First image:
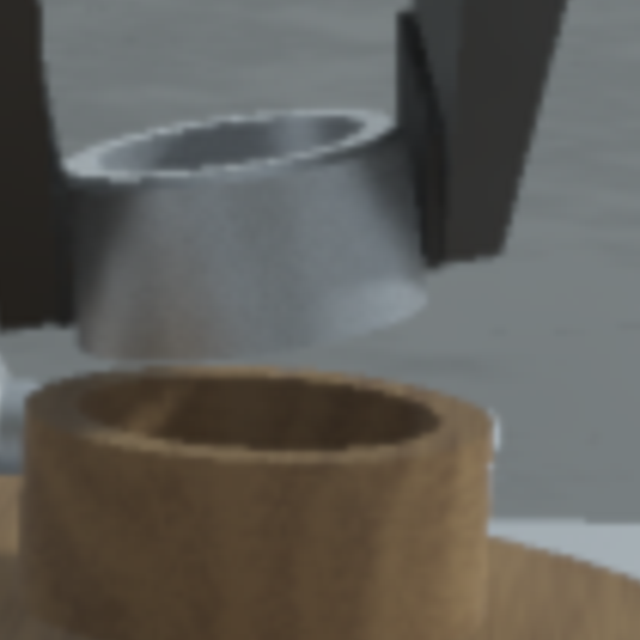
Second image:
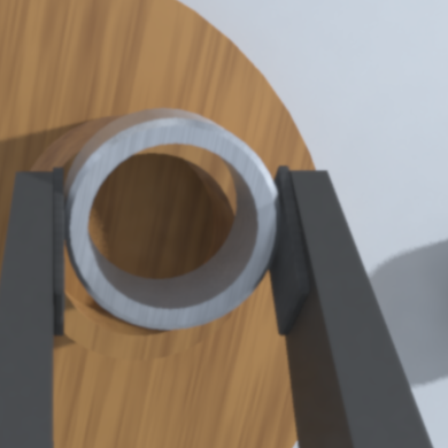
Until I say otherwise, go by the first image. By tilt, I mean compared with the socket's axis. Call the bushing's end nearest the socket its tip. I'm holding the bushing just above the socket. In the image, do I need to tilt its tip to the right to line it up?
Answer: No
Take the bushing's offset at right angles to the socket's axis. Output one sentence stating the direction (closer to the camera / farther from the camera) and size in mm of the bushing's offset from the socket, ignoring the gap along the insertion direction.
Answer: The bushing is 8 mm farther from the camera.
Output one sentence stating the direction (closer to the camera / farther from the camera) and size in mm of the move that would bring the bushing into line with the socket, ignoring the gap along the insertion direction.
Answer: Move it 8 mm closer to the camera.
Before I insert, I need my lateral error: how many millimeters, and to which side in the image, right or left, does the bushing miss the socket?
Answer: 1 mm, left
